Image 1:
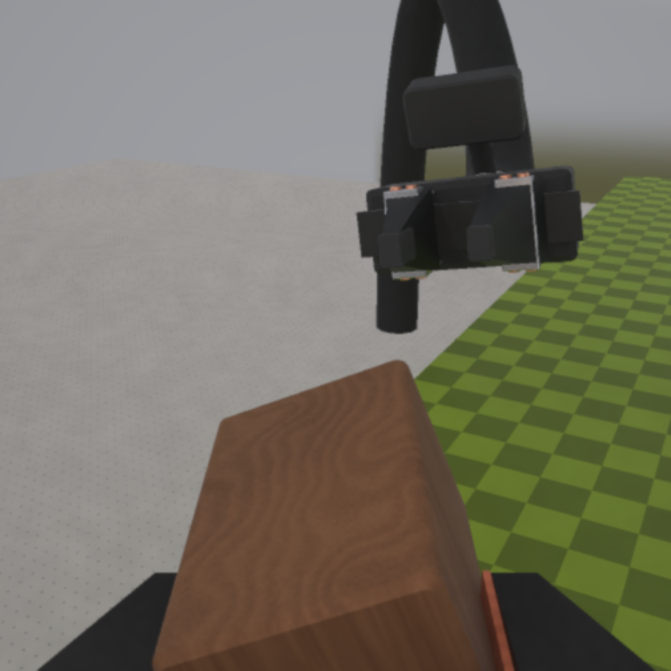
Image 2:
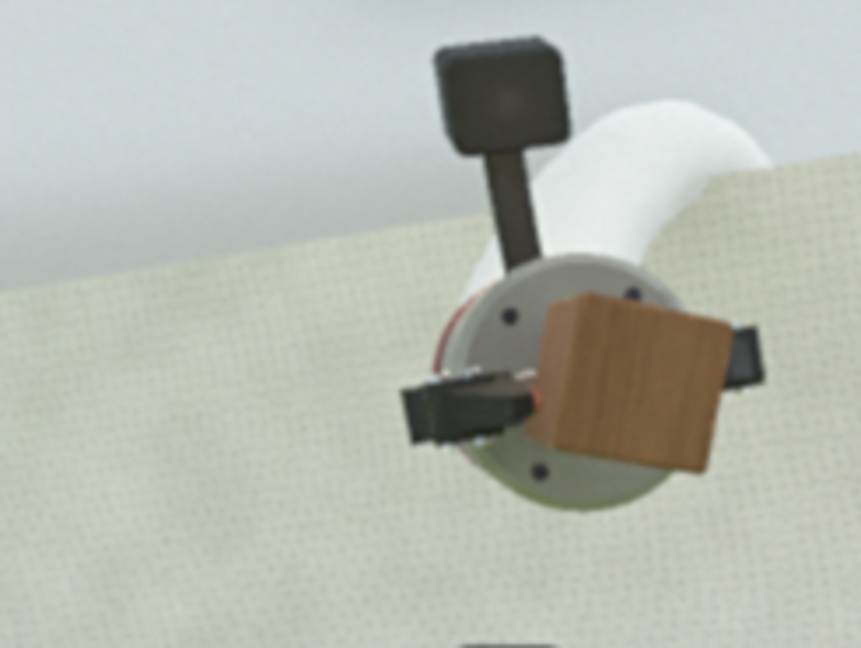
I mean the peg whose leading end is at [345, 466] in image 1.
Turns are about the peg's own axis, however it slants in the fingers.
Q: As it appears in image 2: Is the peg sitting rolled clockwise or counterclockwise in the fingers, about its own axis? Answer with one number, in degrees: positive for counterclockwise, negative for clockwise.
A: -21.2
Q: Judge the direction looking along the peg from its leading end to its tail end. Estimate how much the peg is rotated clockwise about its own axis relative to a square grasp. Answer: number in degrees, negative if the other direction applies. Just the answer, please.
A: 21.2
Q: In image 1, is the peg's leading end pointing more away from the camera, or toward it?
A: Away
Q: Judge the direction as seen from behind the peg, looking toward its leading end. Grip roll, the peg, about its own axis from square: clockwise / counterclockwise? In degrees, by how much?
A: Counterclockwise, 21.2 deg
